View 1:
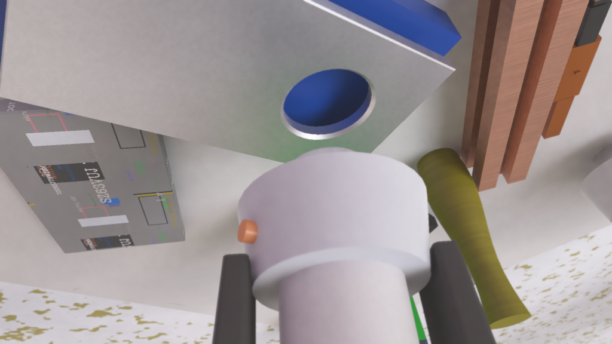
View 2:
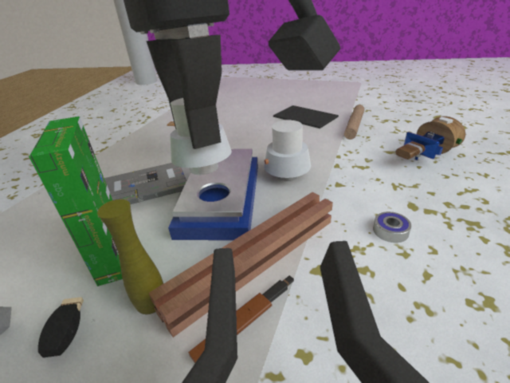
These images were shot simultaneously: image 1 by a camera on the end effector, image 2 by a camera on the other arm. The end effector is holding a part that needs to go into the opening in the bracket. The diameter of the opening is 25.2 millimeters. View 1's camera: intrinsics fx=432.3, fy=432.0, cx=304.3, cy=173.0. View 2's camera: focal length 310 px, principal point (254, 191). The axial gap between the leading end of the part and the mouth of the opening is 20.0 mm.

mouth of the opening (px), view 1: (328, 107)
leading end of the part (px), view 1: (327, 173)
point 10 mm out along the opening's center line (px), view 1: (336, 133)
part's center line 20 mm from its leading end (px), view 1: (335, 243)
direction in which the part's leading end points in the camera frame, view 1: [-0.07, -0.80, 0.59]
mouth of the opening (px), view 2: (213, 191)
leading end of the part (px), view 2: (204, 168)
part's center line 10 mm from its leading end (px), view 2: (201, 156)
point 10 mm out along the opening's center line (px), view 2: (212, 181)
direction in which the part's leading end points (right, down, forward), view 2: [0.10, 0.87, 0.48]
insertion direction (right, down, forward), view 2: [0.06, 0.82, 0.56]
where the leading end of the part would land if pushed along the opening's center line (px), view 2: (208, 190)
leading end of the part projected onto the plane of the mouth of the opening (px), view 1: (312, 117)
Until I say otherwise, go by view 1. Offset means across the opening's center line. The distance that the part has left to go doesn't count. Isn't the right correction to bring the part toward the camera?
Yes
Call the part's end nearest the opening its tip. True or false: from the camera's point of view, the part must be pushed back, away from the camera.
False
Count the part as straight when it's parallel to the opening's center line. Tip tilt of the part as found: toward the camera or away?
As found, the tip is tilted 2° away from the camera.
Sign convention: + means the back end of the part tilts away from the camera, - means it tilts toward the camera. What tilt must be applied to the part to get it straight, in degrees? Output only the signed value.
+2
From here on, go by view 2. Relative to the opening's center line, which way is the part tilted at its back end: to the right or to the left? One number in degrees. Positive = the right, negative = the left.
-1
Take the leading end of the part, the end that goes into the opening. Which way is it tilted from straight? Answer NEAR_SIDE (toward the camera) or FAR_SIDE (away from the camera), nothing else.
NEAR_SIDE
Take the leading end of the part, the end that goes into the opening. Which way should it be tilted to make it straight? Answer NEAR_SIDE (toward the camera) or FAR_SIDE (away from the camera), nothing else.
FAR_SIDE
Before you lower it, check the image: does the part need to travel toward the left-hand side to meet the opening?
No
